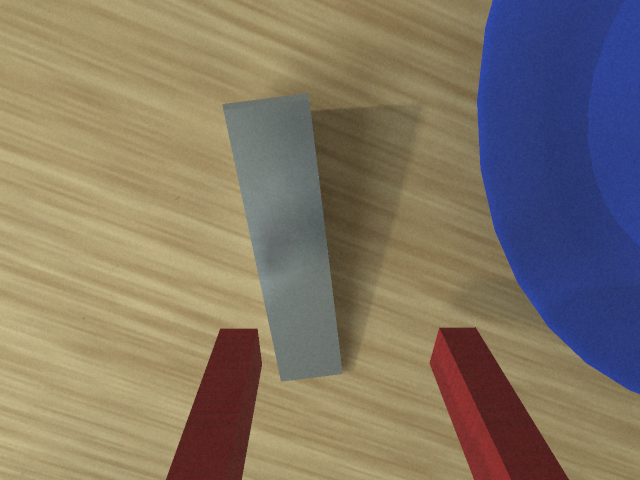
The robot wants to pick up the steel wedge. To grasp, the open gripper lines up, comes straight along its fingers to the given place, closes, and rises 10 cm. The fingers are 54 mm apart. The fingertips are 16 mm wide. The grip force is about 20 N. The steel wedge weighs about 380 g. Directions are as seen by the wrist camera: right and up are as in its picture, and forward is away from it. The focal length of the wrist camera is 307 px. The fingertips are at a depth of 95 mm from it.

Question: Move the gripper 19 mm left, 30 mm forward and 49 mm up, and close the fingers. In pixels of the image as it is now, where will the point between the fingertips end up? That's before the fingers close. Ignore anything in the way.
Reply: (293, 200)

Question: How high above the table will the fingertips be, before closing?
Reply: 9 mm

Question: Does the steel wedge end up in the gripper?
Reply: Yes
